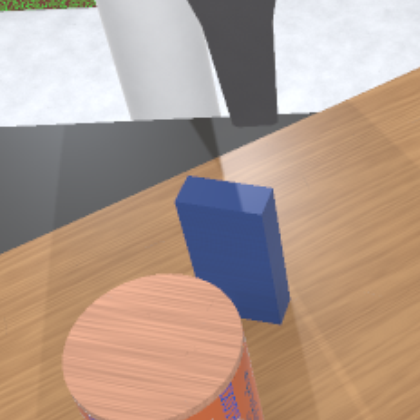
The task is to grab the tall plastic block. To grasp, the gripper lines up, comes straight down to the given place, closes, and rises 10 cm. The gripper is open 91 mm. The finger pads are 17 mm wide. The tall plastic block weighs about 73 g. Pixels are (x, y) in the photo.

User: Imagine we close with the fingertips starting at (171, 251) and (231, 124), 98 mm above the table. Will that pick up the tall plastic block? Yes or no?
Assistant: No
